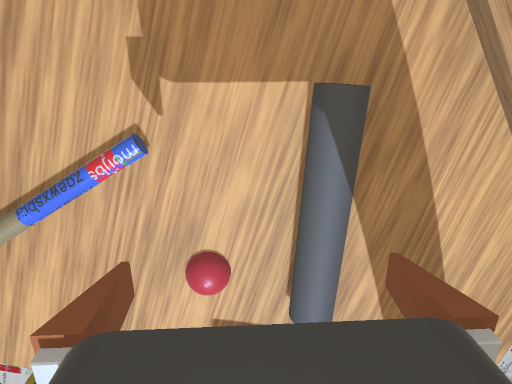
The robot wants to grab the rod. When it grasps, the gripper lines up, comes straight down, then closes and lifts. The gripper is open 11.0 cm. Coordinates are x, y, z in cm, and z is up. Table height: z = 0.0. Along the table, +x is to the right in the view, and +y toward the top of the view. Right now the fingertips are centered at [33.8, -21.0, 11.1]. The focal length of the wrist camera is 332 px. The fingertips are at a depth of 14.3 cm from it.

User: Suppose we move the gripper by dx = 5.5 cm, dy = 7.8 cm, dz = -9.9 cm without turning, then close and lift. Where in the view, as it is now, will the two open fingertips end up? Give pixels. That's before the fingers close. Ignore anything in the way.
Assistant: [252, 78] and [423, 77]

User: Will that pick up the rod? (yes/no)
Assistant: yes

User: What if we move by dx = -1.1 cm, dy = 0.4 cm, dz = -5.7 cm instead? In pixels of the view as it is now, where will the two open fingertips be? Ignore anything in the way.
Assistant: [141, 214] and [329, 209]

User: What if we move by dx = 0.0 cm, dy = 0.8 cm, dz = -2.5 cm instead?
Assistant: [145, 235] and [368, 228]

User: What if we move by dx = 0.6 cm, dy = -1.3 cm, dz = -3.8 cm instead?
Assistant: [167, 257] and [365, 250]

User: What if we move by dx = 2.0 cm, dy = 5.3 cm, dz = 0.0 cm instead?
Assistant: [168, 154] and [457, 148]

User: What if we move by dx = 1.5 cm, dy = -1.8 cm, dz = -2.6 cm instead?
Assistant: [181, 277] and [390, 270]

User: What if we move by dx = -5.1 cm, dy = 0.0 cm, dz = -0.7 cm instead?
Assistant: [17, 273] and [269, 264]

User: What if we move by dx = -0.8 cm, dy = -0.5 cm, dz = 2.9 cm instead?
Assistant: [83, 339] and [396, 326]
